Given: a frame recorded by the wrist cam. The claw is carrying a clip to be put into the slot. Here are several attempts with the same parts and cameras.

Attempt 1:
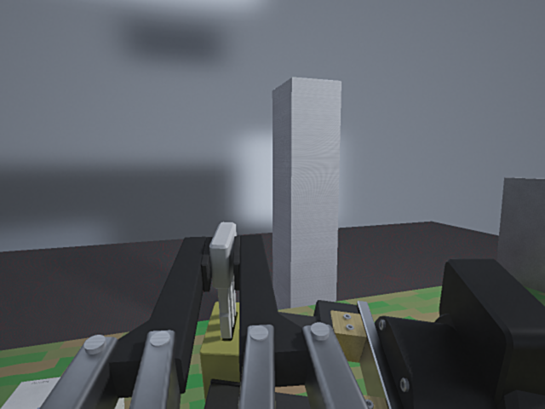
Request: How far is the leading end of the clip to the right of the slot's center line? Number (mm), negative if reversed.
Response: -0.1

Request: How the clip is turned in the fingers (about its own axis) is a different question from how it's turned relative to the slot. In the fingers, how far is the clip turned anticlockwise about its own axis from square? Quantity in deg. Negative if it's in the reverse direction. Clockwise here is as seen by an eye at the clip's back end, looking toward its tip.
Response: -7.3

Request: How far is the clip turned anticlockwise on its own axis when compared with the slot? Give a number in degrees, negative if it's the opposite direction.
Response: 0.0

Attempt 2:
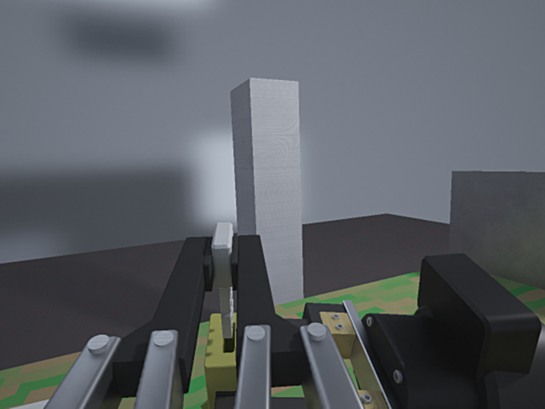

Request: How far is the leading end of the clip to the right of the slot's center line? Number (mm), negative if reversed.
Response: 0.0

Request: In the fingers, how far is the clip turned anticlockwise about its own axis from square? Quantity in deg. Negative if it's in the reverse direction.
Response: 0.0

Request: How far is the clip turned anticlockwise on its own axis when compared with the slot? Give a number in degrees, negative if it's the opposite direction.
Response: 0.0

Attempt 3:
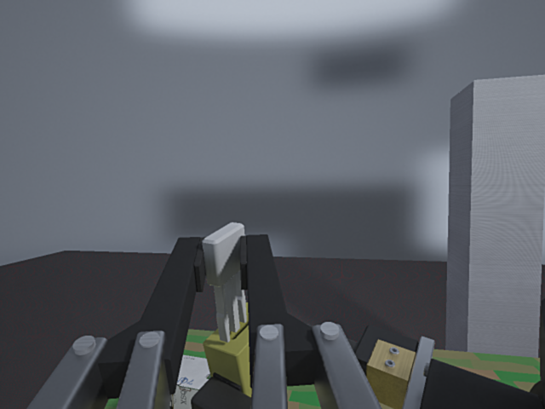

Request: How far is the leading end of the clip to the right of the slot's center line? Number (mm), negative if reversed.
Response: -3.8

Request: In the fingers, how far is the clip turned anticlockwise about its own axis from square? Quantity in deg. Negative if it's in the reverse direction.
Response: -30.5

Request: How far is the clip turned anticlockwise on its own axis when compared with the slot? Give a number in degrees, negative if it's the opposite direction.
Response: 5.9

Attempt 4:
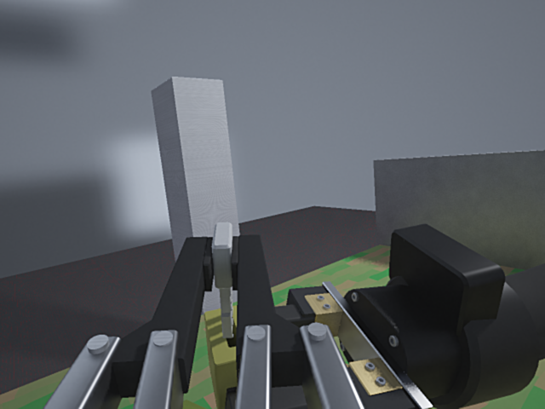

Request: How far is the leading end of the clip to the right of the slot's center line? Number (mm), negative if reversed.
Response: -0.9

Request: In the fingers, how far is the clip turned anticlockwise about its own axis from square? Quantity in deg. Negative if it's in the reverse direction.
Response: 0.9

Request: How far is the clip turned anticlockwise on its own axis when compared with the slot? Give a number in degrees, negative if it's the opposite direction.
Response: -12.2

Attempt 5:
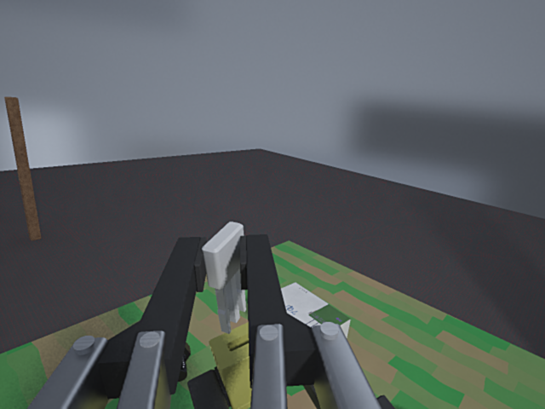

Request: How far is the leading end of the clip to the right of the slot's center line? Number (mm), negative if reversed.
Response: -3.4

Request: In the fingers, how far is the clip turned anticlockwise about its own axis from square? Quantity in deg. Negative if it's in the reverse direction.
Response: -28.9

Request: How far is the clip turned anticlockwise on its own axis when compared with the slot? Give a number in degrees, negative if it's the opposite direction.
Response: 39.9

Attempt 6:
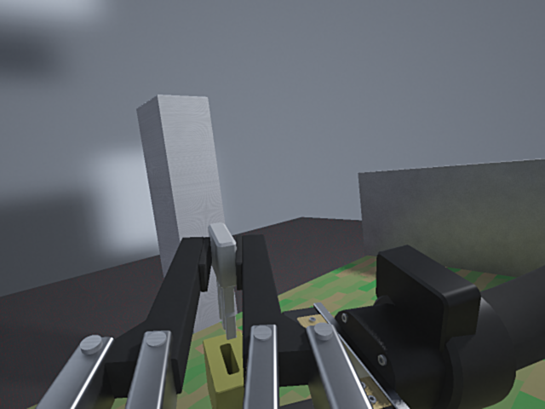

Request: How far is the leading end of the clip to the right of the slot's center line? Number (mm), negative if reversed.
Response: 0.3

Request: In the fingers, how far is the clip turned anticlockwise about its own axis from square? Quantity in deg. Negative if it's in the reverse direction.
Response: 15.8

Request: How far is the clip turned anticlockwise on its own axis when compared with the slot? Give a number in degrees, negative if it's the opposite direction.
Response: 0.0

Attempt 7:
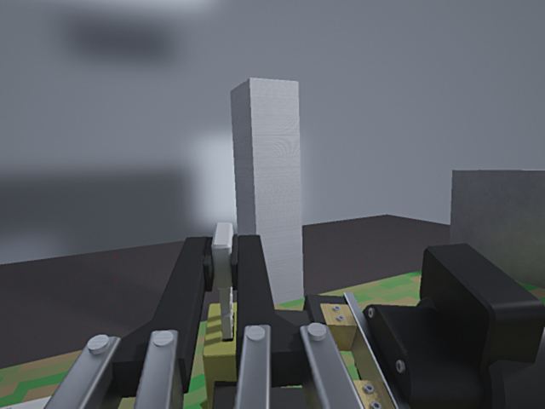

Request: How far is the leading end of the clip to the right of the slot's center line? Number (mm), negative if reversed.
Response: 0.0

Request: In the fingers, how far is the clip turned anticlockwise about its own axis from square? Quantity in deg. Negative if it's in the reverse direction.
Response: 0.0

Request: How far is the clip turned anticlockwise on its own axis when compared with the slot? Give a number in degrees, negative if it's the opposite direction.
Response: 0.0
